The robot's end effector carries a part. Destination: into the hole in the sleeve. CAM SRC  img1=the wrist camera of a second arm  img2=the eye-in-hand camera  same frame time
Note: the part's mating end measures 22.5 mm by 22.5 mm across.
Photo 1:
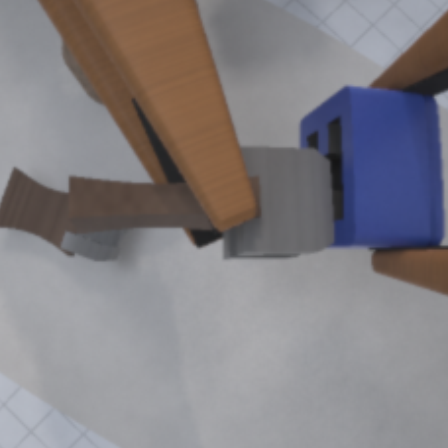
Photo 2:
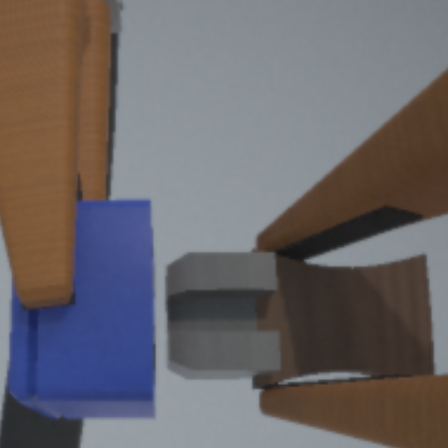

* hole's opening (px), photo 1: (323, 173)
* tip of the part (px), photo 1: (317, 207)
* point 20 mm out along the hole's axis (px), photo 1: (243, 170)
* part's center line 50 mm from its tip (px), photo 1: (101, 207)
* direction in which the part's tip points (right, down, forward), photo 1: [0.99, -0.01, 0.15]
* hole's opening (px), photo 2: (154, 318)
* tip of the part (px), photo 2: (166, 320)
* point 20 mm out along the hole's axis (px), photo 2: (258, 318)
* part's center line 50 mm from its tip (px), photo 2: (398, 321)
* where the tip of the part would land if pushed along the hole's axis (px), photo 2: (154, 320)
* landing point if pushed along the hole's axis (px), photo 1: (327, 208)
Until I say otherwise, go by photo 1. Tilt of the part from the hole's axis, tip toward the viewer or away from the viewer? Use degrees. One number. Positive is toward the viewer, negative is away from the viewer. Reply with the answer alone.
-1
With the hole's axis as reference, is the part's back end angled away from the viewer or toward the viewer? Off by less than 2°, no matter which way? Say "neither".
neither
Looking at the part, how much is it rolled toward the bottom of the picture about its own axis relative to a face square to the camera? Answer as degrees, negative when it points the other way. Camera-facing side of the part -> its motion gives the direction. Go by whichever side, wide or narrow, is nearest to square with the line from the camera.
-9
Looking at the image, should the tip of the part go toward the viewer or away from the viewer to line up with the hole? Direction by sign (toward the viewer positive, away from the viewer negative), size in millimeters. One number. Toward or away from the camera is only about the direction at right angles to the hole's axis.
-3
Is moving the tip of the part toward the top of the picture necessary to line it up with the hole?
yes
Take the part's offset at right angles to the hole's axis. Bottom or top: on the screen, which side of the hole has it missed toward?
bottom
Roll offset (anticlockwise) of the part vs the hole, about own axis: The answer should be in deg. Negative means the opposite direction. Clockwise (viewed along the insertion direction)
4
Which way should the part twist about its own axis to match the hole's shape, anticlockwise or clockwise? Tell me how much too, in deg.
clockwise, 4°
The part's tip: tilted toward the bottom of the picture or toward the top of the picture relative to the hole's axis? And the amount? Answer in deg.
up, 1°
